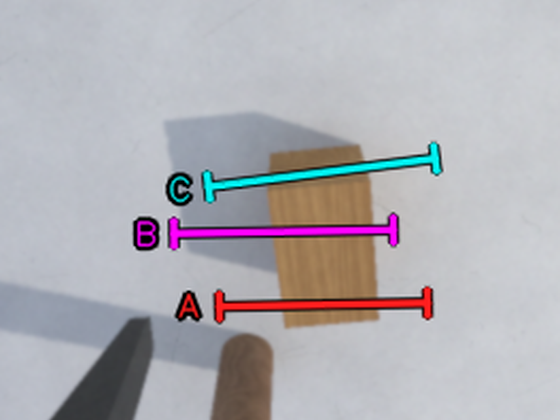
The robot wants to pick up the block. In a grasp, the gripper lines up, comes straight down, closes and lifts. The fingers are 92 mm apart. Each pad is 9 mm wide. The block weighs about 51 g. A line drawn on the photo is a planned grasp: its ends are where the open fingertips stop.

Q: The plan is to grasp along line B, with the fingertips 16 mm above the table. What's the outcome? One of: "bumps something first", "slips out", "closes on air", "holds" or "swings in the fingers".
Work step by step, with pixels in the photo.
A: Open fingertips: [174, 233] and [393, 229]
Way in: clear.
The fingers overlap it by 20 mm from their tips.
Width at the pads: 38 mm
Once gripped, the pads press on it head-on.
Weight: about 51 g
Center of mass: [323, 234], 1 mm horizontally from the middle of where it's gripped
The pads can hold that.
Answer: holds
